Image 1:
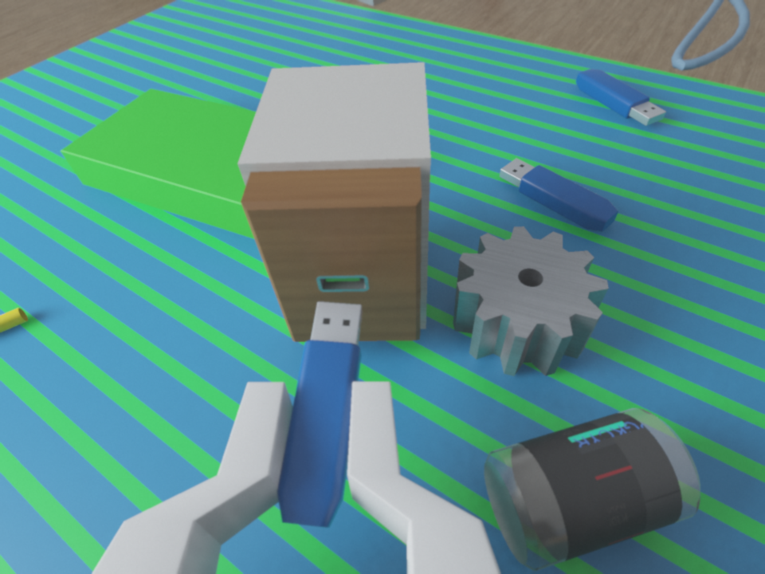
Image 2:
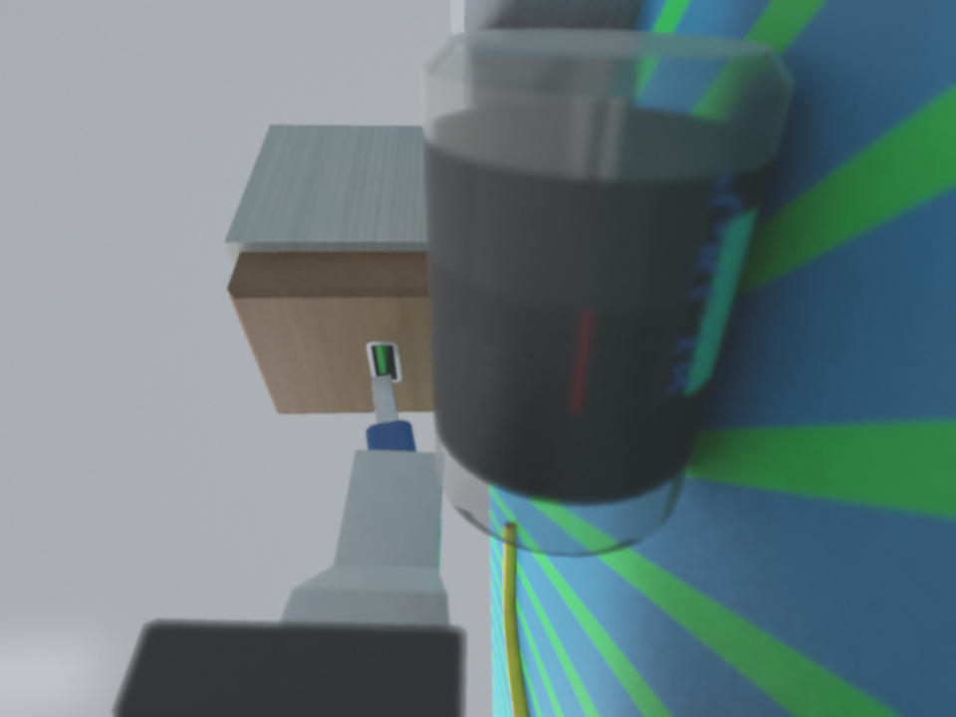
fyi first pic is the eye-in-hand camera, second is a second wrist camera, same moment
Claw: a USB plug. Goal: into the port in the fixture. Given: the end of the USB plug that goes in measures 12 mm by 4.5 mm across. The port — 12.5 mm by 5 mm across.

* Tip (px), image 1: (340, 306)
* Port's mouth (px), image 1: (342, 283)
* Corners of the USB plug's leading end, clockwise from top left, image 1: (317, 301), (361, 304), (362, 311), (319, 308)
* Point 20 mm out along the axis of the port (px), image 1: (336, 343)
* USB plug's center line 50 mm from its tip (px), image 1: (308, 507)
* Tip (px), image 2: (382, 390)
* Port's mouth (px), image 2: (384, 362)
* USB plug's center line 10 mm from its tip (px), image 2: (388, 429)
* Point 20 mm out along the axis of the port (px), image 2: (378, 436)
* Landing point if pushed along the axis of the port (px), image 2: (384, 363)
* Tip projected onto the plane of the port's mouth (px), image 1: (342, 283)
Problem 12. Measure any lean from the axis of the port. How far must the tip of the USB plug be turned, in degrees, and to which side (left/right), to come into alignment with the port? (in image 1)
3 degrees, left
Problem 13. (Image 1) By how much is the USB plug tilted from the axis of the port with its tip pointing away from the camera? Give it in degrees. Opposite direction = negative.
-12
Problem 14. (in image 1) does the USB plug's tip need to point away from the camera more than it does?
yes
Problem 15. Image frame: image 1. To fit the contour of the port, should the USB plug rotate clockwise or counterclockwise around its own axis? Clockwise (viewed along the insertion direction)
Counterclockwise
